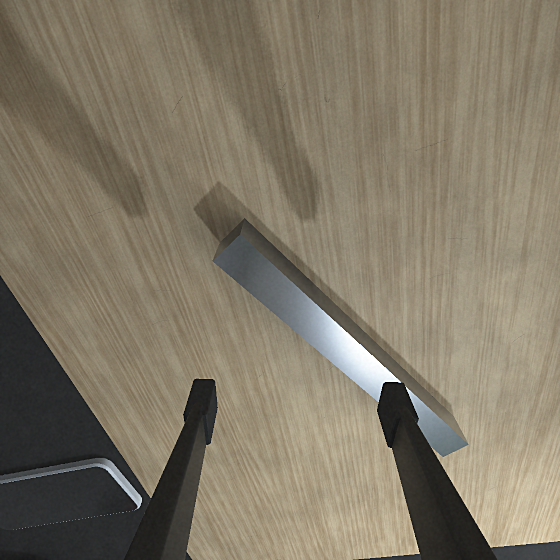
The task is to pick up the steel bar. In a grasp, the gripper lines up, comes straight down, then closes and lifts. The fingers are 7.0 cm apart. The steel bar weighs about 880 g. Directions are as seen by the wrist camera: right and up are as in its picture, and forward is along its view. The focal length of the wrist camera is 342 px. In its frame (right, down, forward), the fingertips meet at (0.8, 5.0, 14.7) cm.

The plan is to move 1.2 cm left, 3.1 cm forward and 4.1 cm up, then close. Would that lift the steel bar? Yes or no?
No

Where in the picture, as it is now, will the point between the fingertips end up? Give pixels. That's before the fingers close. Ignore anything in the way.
(272, 295)

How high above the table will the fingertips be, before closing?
3.0 cm

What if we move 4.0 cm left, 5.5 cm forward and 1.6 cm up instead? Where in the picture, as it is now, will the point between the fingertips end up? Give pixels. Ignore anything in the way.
(226, 336)

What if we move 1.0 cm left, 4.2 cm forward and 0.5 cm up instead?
(275, 360)

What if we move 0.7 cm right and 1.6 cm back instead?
(318, 409)

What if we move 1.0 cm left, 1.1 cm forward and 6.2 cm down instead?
(276, 521)
